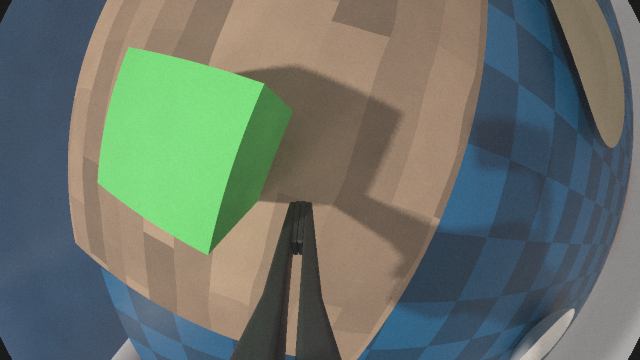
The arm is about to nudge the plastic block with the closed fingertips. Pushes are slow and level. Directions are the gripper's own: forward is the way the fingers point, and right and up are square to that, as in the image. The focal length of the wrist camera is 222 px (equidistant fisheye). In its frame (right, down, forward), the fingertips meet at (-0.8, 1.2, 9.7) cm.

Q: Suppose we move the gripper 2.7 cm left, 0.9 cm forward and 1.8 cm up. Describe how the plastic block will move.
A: It slides along with almost no turn.

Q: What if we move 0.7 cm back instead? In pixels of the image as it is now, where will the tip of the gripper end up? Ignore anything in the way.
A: (300, 219)

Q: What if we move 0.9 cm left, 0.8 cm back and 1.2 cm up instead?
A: (274, 199)
